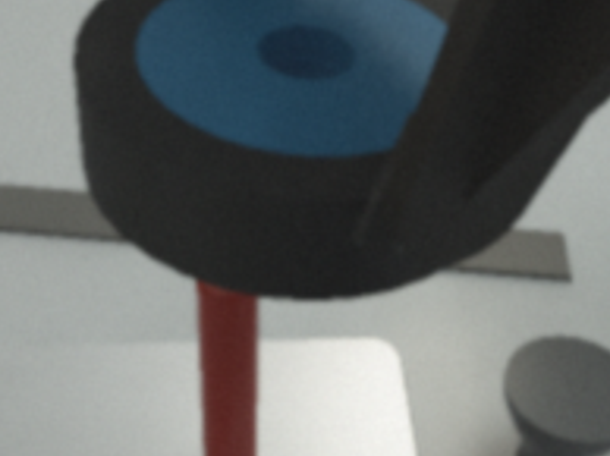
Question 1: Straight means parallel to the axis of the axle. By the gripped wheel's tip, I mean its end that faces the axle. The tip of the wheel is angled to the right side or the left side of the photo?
It is angled to the left side.

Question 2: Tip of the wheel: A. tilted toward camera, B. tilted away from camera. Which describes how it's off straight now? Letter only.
B

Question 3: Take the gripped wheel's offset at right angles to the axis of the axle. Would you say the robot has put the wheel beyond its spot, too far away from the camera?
No

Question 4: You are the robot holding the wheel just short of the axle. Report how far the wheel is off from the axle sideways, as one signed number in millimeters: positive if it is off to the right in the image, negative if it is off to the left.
+9 mm

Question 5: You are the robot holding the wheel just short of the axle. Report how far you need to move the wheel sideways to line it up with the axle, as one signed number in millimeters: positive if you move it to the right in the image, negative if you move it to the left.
-9 mm
